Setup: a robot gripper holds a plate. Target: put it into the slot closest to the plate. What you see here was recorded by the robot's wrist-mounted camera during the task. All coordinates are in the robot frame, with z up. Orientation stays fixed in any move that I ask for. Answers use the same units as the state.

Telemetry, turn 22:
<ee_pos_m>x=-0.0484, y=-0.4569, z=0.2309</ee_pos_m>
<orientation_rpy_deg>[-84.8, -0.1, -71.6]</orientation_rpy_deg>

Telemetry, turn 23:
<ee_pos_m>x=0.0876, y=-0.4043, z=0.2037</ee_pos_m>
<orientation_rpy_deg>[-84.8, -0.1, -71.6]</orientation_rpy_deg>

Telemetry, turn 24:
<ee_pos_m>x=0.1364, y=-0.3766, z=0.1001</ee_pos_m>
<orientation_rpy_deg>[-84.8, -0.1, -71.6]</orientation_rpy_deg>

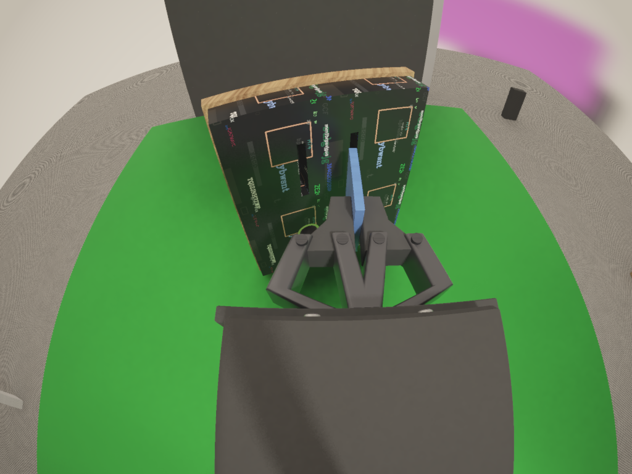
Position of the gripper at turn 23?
x=0.0876, y=-0.4043, z=0.2037
